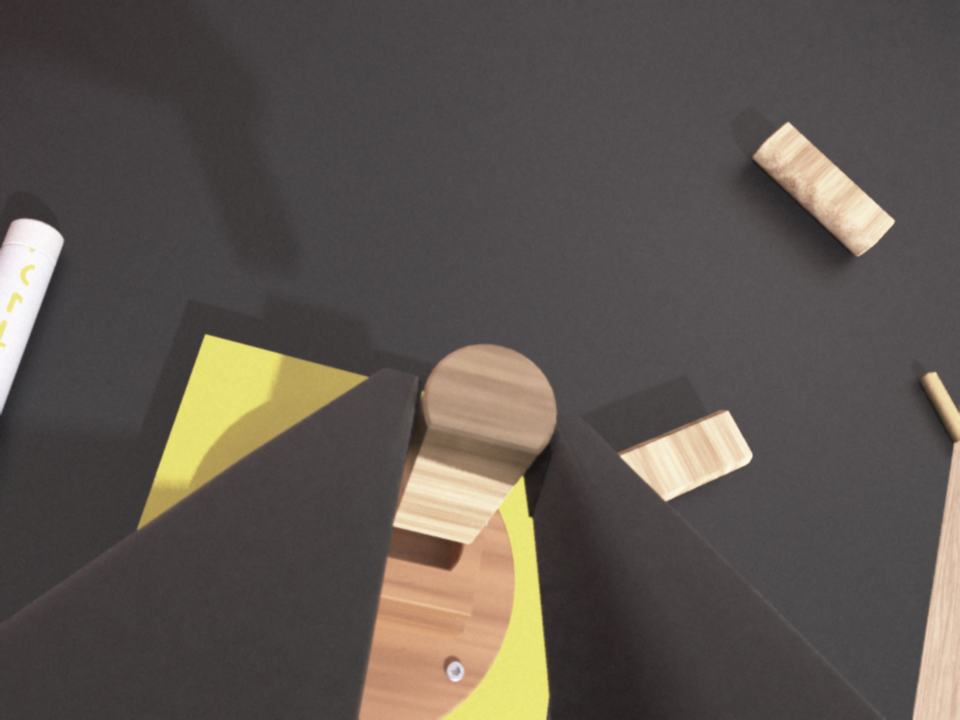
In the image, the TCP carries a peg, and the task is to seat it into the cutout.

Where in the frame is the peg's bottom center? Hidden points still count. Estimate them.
(436, 509)

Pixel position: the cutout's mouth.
(420, 536)

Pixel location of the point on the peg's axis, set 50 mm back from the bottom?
(475, 433)

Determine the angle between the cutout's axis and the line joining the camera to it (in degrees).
17°

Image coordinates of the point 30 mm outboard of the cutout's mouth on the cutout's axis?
(447, 506)

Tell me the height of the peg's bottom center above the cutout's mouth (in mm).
24.2 mm

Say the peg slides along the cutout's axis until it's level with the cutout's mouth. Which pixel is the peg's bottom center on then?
(415, 532)

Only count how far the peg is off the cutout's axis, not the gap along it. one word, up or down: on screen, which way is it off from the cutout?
up

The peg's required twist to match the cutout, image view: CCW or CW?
CCW

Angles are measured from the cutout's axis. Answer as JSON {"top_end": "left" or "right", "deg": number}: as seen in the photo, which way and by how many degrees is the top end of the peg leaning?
{"top_end": "left", "deg": 5}

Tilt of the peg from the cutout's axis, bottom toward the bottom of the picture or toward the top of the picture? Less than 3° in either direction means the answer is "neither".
neither
